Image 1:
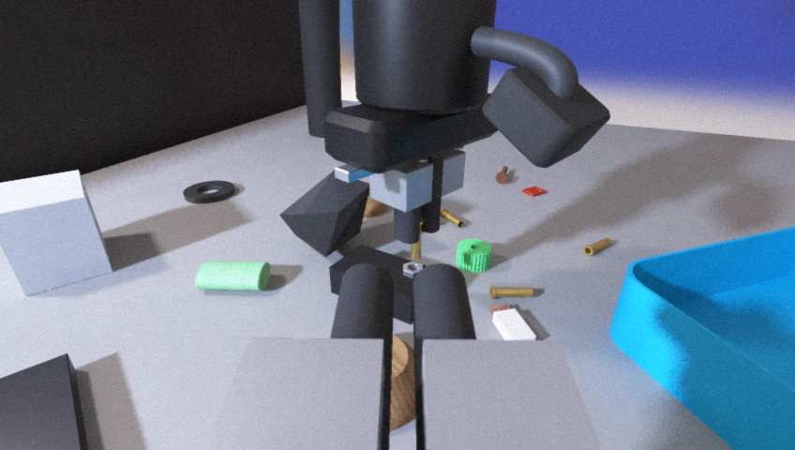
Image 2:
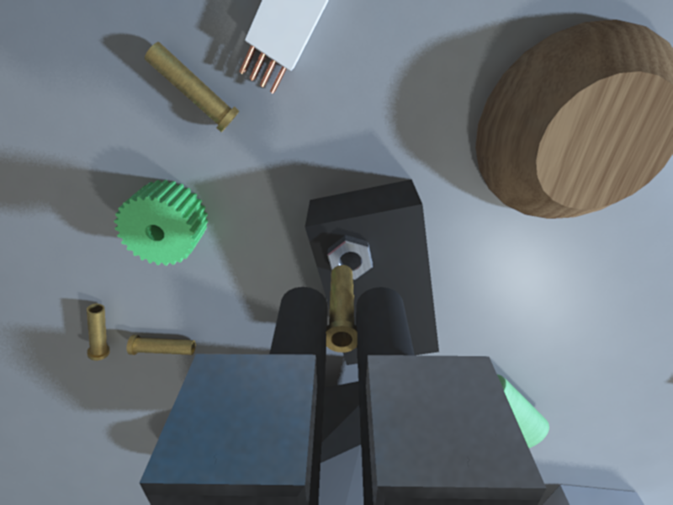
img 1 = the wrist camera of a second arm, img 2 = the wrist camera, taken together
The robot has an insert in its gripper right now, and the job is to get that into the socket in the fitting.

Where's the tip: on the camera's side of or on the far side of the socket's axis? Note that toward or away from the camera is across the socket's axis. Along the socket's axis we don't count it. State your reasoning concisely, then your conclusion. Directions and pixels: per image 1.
Image 1: tip at x=415, y=256, socket at x=413, y=267
Image 2: tip at x=341, y=273, socket at x=350, y=261
Let g be the gap along the axis, d the offset away from image 1's camera, and s the offset to the right in image 1
s ≈ 1.7 mm
In image 1 it looks 7.1 mm out along the axis: 0.84 g + 0.54 d = 7.1
In image 2 it looks -2.8 mm across the axis (right is positive): -0.78 d - 0.63 s = -2.8
Solving: g = 7.0 mm, d = 2.2 mm
Final answer: Far side

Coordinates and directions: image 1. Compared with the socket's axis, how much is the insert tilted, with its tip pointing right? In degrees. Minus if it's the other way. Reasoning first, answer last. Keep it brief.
Tip at x=415, y=256
10 mm back along its center line: x=416, y=244
If it were straight, that would be at x=416, y=244
The difference has a component of 0.0 px right
At about 1.46 px/mm, that's 0.0 / 1.46 = 0.0 mm
Its rear end leans asin(0.0 / 10) = 0° that way
Final answer: 0

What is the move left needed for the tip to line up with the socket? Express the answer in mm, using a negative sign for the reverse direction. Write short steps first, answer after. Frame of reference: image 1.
Tip at x=415, y=256, socket at x=413, y=267
Gap along the axis ≈ 7.0 mm
Pushed straight in, it lands at x=415, y=265
Its miss has a component of 2.5 px right
Scale that way ≈ 1.43 px/mm
Offset = 2.5 / 1.43 = 1.7 mm
Final answer: 1.7

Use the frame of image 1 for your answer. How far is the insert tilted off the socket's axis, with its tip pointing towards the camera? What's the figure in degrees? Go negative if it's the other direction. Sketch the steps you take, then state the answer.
Tip at x=415, y=256
10 mm back along its center line: x=416, y=244
If it were straight, that would be at x=416, y=244
The difference has a component of 0.0 px away from the camera
At about 0.72 px/mm, that's 0.0 / 0.72 = 0.0 mm
Its rear end leans asin(0.0 / 10) = 0° that way
Final answer: 0
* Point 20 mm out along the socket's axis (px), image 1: x=413, y=242
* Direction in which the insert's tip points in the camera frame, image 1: [-0.01, 0.89, 0.46]
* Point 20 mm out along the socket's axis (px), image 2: x=351, y=299
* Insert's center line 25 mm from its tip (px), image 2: x=341, y=328
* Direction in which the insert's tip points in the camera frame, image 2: [0.01, -0.53, 0.85]
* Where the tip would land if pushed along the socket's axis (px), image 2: x=341, y=261

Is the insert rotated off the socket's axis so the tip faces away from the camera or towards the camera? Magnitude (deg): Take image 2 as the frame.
0 degrees
